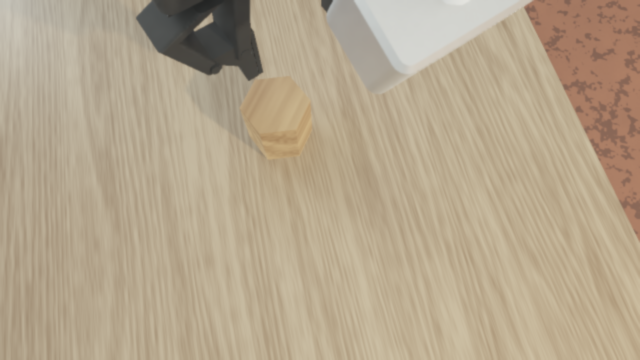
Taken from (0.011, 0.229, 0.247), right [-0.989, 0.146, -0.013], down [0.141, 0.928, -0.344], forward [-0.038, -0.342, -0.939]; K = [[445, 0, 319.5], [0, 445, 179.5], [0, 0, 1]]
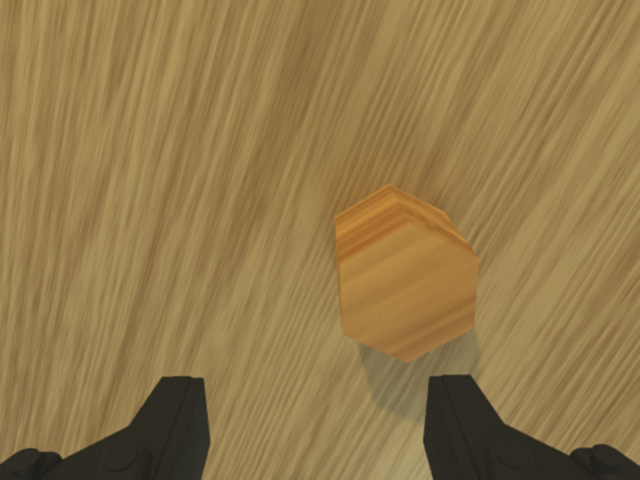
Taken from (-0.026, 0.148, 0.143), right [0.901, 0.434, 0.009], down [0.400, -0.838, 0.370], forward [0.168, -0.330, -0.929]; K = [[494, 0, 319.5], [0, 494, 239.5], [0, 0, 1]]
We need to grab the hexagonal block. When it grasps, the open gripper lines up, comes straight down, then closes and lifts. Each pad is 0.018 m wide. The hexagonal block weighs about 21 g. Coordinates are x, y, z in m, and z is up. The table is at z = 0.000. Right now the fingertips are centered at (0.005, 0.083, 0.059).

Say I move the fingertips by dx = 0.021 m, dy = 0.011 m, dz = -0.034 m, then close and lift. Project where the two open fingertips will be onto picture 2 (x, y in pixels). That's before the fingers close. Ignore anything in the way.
(318, 322) and (485, 322)

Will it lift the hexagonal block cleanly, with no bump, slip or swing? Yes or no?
Yes
